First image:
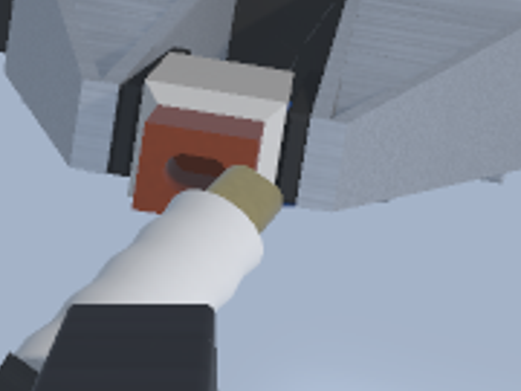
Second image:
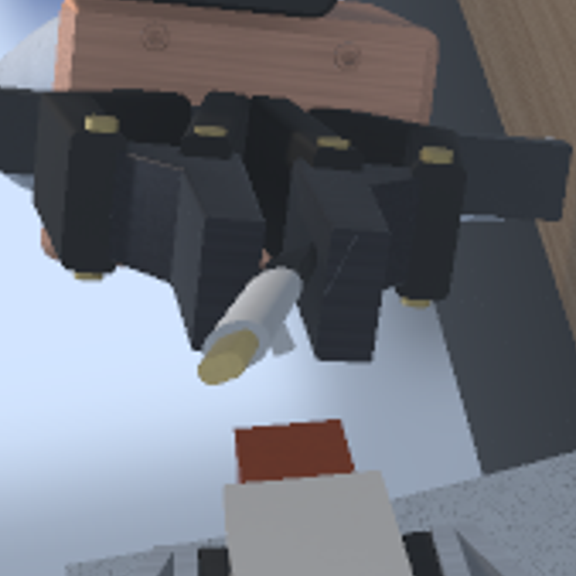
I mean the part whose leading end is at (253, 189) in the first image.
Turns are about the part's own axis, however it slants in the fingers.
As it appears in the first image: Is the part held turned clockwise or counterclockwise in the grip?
Clockwise

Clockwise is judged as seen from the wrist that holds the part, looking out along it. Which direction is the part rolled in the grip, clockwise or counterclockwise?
Clockwise

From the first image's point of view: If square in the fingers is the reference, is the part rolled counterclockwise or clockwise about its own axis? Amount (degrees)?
31.1 degrees clockwise
